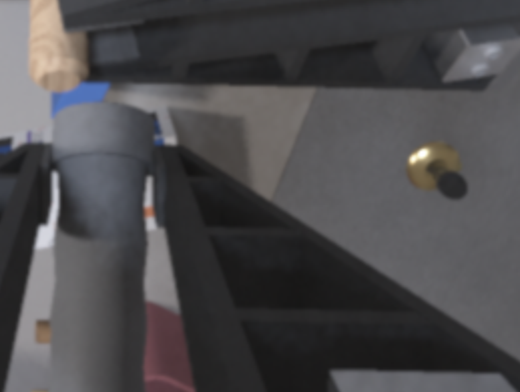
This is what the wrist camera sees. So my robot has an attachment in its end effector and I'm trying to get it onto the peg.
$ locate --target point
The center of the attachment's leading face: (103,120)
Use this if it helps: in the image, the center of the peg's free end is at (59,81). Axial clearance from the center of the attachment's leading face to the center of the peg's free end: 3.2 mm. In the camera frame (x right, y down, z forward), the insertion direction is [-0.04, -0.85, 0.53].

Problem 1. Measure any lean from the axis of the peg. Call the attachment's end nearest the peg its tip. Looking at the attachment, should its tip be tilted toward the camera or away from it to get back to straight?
away

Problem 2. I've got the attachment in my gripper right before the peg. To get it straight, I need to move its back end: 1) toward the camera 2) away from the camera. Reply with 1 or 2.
1

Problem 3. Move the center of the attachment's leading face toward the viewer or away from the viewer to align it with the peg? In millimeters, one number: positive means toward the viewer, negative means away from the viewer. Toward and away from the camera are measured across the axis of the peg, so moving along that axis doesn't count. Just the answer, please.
+12.0

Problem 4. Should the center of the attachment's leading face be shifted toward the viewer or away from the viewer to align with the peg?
Toward

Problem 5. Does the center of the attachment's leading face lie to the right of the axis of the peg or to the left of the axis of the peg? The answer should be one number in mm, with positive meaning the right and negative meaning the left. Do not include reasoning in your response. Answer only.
+9.5

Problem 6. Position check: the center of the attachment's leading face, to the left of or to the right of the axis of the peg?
Right

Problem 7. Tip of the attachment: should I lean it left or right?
Left.

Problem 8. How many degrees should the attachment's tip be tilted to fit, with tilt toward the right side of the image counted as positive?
-4°
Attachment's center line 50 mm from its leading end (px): (97,352)
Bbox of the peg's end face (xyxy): [39, 70, 79, 92]
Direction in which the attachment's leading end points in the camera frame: [0.03, -0.92, 0.39]
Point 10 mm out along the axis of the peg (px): (60,122)
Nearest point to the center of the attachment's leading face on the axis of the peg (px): (59,94)
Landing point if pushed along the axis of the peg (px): (103,108)
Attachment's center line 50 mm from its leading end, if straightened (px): (116,345)
